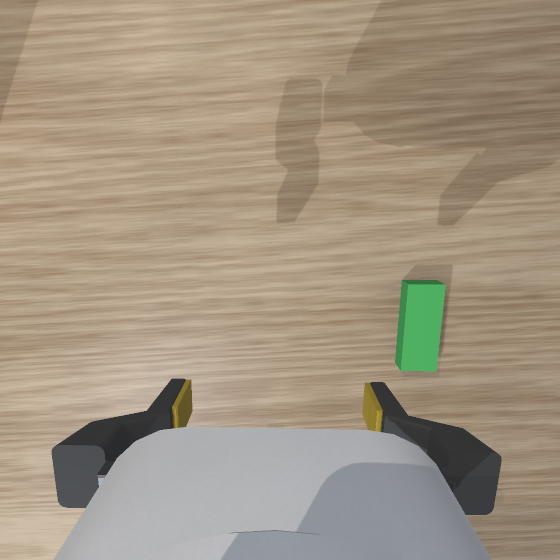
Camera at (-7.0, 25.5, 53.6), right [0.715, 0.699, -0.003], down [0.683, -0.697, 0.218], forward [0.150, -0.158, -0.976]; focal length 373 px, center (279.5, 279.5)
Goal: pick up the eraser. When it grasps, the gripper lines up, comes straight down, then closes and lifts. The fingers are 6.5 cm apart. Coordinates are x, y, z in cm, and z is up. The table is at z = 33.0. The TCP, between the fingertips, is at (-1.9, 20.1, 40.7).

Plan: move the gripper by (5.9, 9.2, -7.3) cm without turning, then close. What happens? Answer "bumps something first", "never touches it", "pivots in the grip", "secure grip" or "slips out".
bumps something first
